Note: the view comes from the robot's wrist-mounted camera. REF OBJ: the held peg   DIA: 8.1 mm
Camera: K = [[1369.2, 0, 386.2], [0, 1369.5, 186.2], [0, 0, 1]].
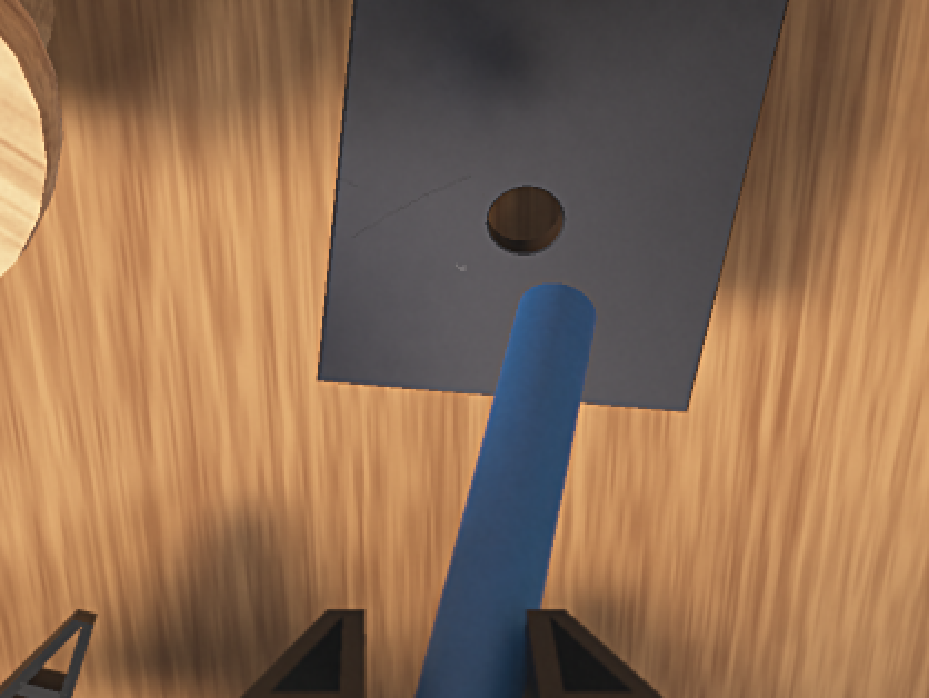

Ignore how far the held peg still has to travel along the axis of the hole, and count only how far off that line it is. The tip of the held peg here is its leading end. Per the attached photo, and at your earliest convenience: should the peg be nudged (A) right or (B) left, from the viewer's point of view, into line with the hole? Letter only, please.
B
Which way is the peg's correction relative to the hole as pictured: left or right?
Left
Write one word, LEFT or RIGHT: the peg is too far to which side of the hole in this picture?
RIGHT
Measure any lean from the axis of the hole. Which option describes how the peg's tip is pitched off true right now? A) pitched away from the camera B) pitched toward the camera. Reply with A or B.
B
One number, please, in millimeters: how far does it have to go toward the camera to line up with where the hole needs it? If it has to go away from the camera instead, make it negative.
-5.3 mm
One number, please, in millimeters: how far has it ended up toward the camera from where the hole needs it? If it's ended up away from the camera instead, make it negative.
+5.3 mm
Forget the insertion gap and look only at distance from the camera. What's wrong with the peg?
Too close to the camera.
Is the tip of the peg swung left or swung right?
It's swung right.
